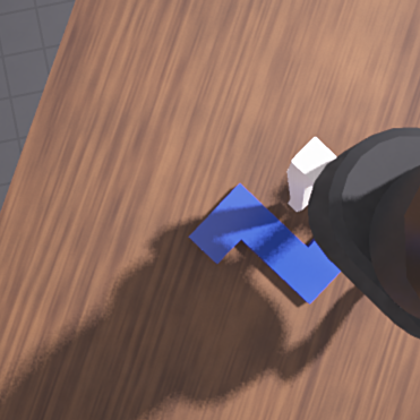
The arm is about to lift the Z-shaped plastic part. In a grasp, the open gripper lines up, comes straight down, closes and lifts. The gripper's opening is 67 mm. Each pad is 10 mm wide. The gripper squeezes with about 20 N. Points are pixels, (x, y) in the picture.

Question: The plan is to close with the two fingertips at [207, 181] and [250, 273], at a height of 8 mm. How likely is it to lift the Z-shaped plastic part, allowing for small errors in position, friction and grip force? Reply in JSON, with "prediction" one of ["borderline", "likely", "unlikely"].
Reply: {"prediction": "likely"}
